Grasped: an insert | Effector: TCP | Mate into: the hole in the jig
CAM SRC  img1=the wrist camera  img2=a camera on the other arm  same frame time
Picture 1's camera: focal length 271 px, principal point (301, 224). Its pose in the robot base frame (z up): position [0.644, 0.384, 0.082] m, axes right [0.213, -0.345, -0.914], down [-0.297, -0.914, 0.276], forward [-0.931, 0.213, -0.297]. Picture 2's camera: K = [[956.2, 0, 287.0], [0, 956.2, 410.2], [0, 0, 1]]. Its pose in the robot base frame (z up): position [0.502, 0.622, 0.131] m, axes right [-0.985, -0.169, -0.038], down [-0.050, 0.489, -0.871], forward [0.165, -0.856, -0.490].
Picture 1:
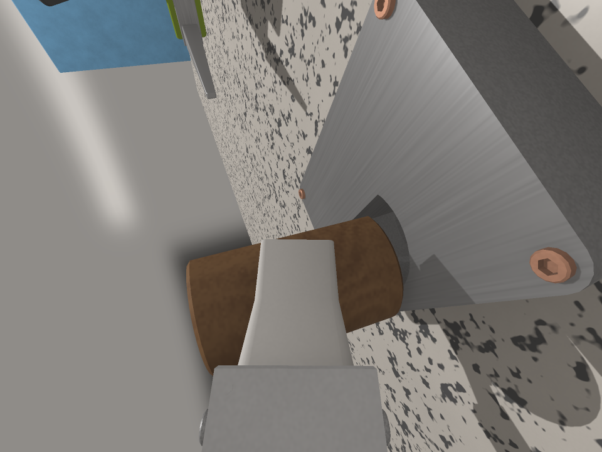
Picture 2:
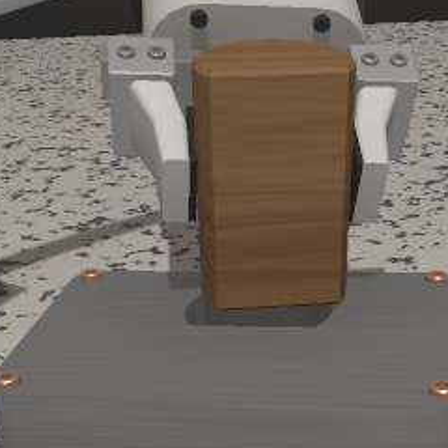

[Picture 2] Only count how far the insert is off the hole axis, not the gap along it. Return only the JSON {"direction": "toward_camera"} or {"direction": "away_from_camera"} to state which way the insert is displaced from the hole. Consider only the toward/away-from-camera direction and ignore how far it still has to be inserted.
{"direction": "away_from_camera"}
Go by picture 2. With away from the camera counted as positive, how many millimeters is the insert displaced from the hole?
7 mm
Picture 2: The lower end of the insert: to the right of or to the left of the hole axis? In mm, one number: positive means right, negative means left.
4
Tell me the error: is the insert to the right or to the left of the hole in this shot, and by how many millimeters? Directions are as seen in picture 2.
To the right, 4 millimeters
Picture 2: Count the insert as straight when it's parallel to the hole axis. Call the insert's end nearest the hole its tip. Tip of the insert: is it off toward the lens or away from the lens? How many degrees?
Away from the lens, 5°
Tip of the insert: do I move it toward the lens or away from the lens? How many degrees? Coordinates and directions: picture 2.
Toward the lens, 5°
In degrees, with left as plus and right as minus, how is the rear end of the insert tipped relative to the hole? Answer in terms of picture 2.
-2°
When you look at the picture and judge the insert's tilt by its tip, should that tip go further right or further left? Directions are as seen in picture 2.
The tip should go further right.
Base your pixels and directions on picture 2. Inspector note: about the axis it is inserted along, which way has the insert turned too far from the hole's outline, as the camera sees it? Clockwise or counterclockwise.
counterclockwise
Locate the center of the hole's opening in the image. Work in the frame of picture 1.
(371, 240)
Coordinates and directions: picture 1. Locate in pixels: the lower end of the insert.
(372, 263)
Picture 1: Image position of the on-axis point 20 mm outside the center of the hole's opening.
(323, 256)
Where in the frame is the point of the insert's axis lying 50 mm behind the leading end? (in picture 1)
(238, 303)
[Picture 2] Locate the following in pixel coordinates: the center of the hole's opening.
(259, 308)
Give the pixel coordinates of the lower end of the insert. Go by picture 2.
(273, 290)
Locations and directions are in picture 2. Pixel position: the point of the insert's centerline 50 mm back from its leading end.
(273, 105)
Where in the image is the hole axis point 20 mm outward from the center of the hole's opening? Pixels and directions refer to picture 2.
(254, 237)
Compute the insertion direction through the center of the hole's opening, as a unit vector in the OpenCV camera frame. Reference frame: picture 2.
[0.04, 0.87, 0.49]
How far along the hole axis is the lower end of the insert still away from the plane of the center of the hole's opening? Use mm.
2 mm
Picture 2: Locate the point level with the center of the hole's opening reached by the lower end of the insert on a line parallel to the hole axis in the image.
(274, 297)
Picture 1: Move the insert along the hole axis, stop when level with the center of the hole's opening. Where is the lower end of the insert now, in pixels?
(376, 261)
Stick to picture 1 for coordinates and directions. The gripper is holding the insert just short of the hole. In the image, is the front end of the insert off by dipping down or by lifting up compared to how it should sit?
down
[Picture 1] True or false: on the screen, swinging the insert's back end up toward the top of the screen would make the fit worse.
True
